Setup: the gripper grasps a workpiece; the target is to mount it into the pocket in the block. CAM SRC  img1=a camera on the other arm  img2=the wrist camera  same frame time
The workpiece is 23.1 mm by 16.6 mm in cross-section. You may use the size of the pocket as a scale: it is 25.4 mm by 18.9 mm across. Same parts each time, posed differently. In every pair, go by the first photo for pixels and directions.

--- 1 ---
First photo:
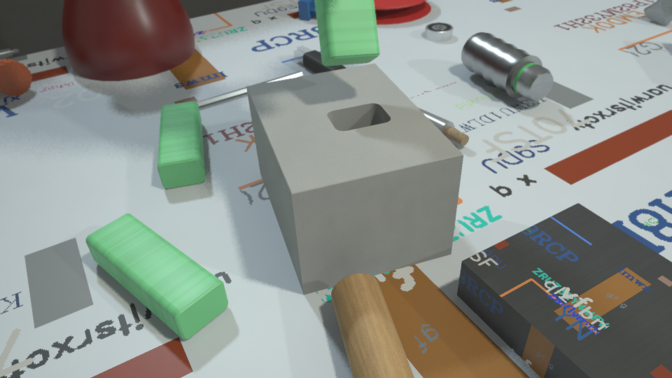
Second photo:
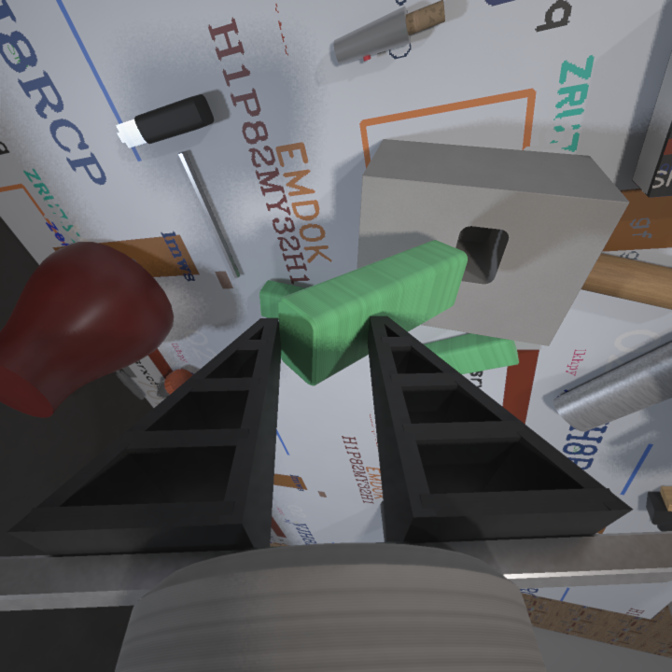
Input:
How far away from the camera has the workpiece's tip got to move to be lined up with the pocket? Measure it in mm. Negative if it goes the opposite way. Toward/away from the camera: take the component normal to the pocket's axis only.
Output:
-13.6

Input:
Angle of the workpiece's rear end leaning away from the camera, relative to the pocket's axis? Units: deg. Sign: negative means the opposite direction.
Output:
34

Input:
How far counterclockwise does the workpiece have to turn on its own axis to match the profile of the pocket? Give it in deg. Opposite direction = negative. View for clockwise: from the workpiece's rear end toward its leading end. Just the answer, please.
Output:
0

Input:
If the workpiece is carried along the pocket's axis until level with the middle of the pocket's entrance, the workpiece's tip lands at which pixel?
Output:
(352, 102)

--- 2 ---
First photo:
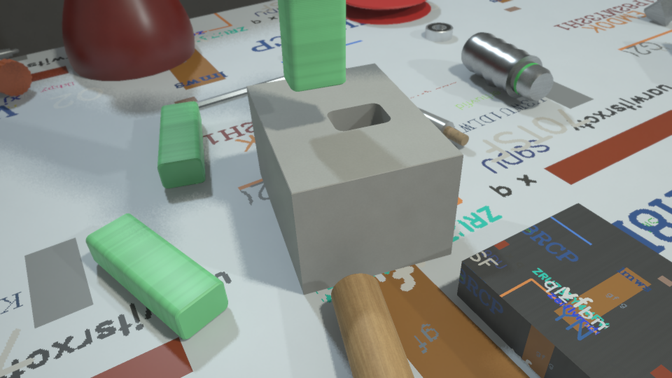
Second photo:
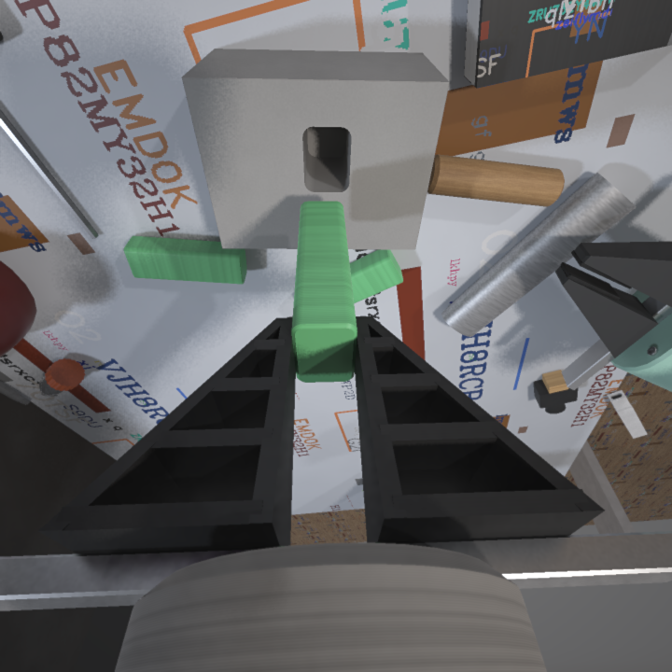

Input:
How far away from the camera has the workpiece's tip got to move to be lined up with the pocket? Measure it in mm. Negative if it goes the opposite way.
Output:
3.5

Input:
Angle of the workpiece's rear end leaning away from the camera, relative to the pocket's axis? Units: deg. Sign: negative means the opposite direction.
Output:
-1

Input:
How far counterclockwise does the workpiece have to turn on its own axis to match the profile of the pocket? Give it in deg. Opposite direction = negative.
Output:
-1

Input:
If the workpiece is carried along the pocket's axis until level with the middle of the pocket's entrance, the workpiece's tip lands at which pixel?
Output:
(317, 122)

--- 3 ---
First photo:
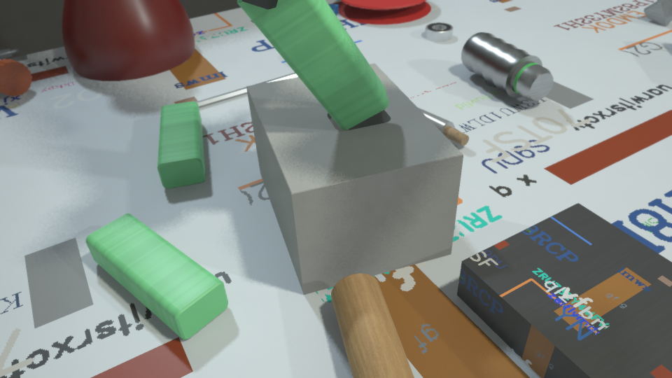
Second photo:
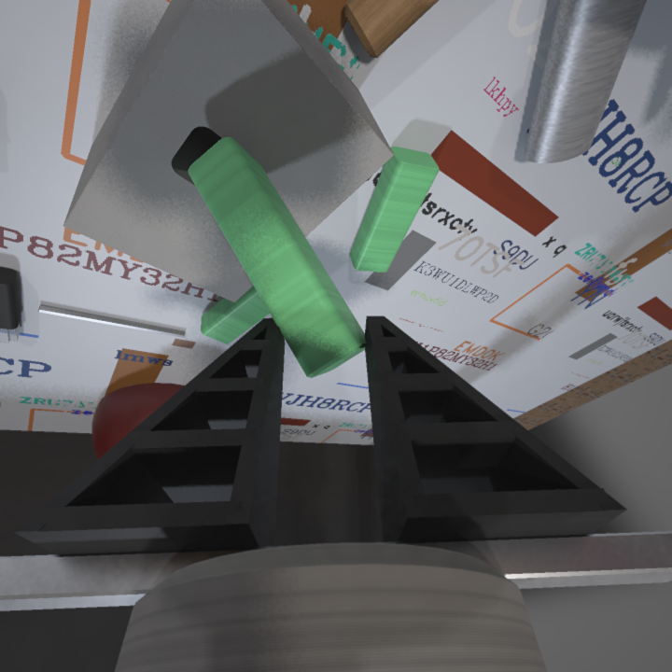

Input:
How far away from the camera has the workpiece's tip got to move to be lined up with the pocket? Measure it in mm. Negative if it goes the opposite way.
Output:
4.6

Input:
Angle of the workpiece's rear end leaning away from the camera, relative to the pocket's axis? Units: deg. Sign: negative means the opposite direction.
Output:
-12

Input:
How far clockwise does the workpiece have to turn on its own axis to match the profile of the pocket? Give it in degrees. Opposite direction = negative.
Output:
-15

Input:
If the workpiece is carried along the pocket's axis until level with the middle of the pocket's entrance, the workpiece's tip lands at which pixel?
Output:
(364, 121)

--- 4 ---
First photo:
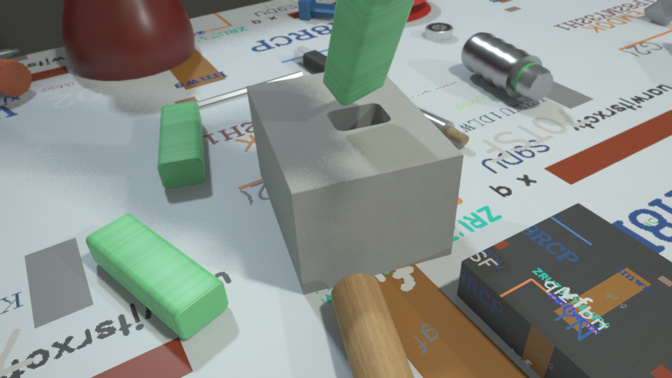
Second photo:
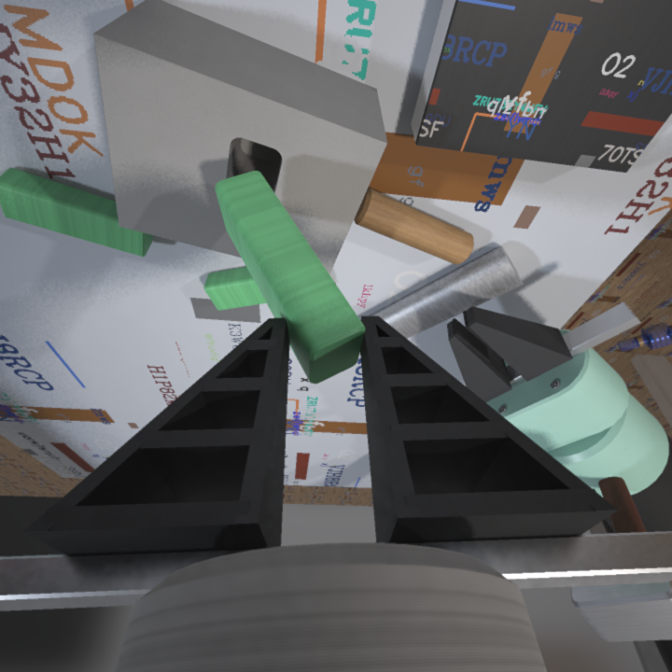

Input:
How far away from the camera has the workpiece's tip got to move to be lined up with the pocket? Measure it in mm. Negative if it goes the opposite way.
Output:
-0.4

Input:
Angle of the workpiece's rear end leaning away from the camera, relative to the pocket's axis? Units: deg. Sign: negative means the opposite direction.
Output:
-29

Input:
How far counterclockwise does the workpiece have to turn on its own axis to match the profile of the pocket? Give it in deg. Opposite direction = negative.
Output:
-19

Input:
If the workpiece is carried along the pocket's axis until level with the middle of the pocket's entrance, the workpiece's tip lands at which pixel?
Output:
(354, 116)

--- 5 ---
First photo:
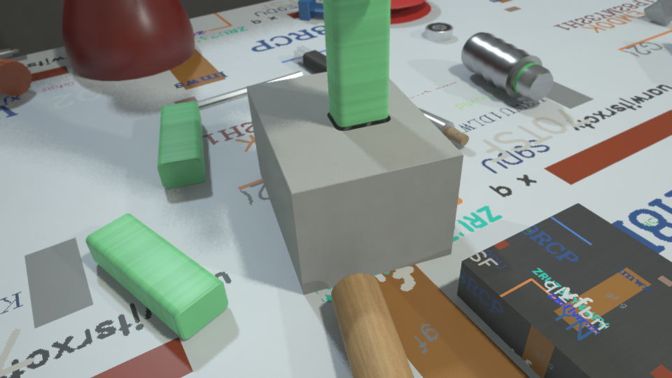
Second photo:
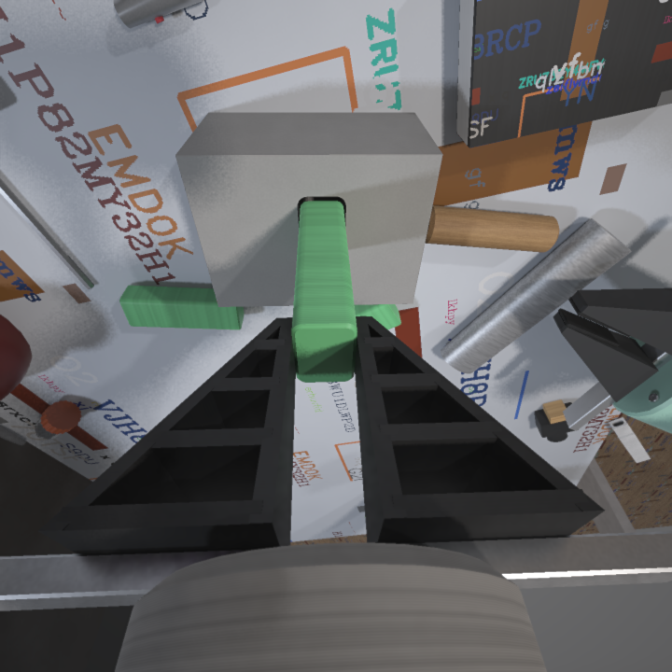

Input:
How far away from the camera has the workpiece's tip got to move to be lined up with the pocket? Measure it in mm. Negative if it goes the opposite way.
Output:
0.1

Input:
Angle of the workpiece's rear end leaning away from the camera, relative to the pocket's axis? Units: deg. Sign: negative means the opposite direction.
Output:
0

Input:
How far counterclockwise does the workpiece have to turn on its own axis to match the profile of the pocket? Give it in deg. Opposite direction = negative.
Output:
0

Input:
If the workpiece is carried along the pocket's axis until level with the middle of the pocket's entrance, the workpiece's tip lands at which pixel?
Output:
(358, 116)

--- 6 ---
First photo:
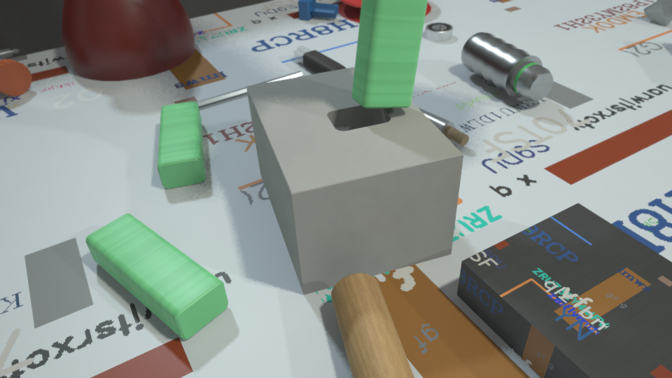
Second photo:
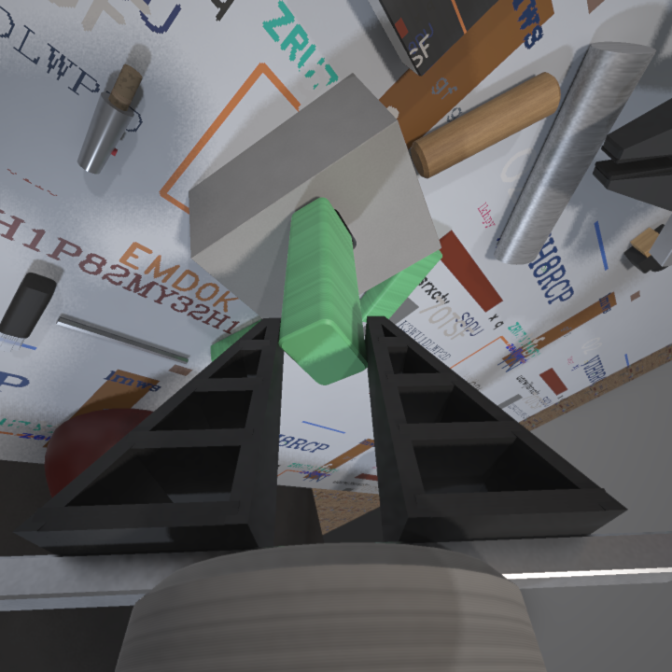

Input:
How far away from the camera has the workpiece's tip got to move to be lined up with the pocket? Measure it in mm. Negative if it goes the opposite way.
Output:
-2.8

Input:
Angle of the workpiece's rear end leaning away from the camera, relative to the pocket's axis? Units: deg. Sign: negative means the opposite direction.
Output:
12

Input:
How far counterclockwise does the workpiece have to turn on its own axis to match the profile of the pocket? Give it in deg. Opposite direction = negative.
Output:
-2

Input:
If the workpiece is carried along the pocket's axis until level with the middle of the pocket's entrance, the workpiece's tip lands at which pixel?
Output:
(380, 113)
